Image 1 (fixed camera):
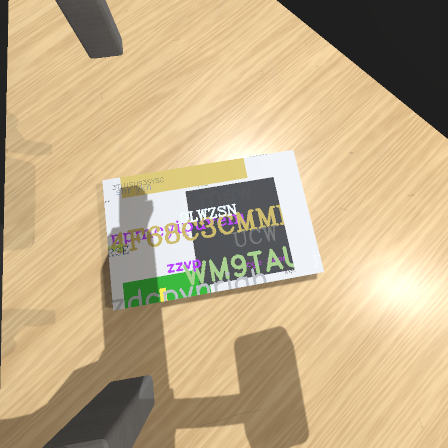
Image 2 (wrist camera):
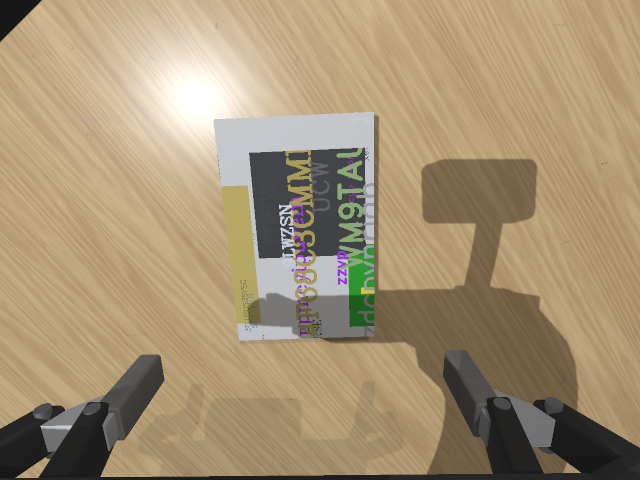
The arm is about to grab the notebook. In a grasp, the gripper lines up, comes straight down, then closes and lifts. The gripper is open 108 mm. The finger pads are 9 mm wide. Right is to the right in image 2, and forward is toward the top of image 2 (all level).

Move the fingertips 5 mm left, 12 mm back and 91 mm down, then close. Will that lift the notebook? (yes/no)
no

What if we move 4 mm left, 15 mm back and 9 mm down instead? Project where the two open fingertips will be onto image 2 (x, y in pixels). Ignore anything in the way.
(167, 384) and (423, 381)
